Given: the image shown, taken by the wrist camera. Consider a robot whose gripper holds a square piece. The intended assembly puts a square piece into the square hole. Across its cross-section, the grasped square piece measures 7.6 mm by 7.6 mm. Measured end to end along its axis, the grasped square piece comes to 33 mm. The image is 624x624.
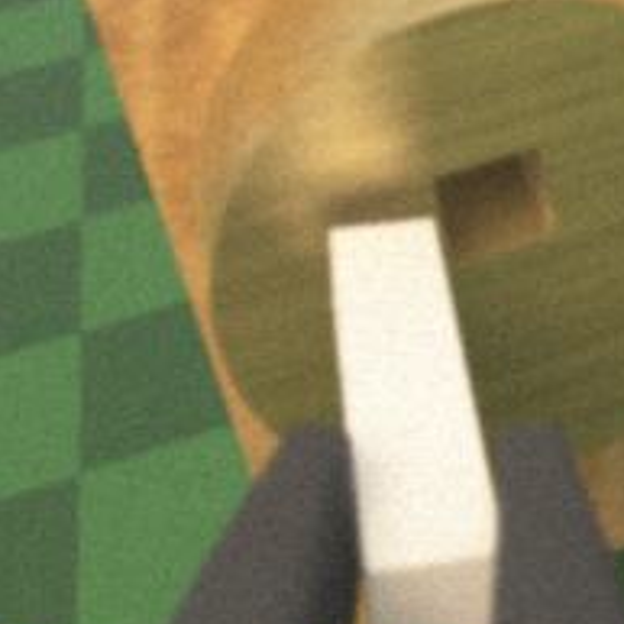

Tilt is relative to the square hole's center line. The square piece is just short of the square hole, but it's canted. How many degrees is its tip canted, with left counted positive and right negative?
-5°
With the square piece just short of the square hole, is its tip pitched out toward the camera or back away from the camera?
Back away from the camera
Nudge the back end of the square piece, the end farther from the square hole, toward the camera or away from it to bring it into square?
Away from it
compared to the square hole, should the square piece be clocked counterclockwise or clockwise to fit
counterclockwise
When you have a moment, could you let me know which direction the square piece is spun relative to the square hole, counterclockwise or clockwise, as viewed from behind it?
Clockwise
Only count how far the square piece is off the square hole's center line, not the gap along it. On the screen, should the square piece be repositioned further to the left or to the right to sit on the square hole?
It should be repositioned further to the right.
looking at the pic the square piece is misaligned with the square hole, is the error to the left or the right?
to the left
